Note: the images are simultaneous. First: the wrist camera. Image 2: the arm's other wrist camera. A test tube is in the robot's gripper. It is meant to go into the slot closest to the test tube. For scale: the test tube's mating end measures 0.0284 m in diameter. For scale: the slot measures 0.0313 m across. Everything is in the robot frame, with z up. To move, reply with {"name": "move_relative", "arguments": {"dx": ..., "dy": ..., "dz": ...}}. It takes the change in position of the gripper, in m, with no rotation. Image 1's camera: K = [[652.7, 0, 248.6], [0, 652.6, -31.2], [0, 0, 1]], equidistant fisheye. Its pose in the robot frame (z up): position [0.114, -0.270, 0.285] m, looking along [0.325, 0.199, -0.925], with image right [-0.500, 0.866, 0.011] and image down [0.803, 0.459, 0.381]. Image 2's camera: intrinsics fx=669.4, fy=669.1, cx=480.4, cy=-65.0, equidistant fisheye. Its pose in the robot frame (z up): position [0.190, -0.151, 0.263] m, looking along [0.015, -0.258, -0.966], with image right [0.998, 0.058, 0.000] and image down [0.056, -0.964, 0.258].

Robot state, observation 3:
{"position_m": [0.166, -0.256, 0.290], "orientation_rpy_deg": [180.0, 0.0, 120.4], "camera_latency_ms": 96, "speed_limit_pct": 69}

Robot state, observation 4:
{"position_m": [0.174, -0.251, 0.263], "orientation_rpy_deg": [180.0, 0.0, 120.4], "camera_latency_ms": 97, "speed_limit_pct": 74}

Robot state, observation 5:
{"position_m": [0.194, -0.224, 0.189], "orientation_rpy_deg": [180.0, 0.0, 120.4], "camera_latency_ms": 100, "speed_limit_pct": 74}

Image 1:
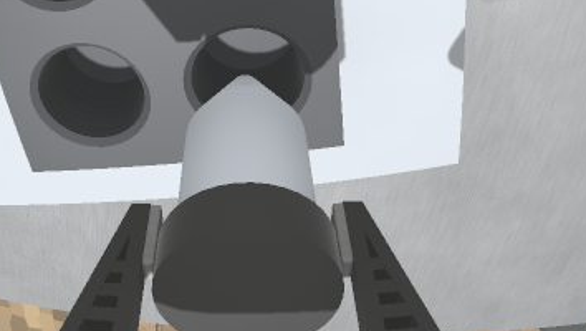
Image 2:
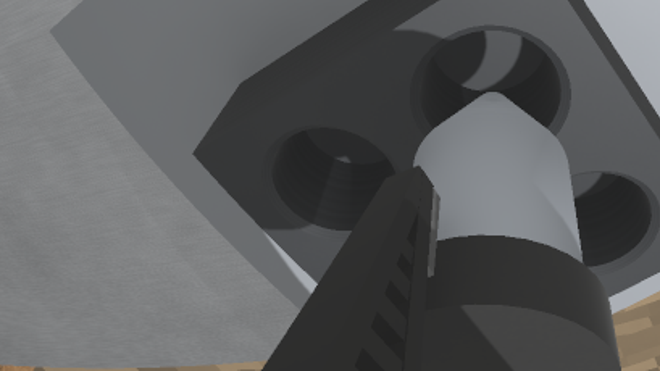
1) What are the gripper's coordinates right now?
[0.194, -0.224, 0.189]
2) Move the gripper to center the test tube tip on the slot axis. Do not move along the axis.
{"name": "move_relative", "arguments": {"dx": 0.000, "dy": 0.001, "dz": 0.000}}
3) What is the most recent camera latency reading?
100 ms
